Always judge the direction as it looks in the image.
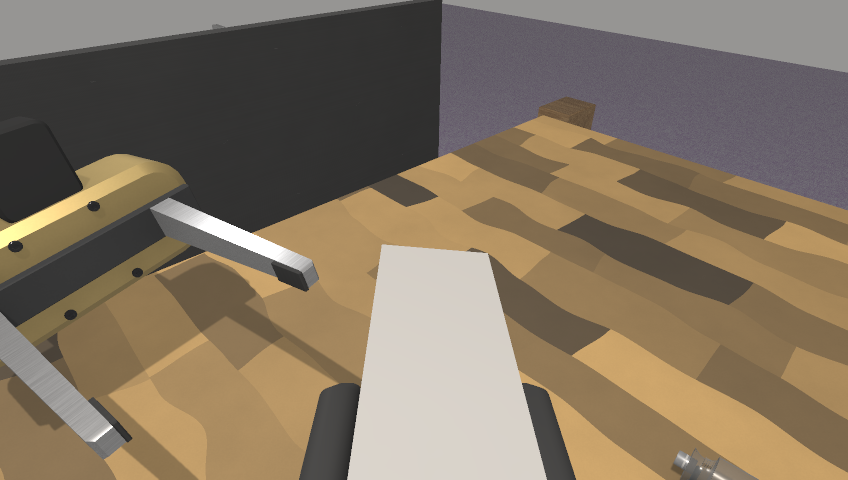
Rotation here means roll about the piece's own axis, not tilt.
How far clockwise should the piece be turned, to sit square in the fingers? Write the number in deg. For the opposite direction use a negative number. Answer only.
-5
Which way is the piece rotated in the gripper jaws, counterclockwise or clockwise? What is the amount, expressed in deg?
clockwise, 5 degrees
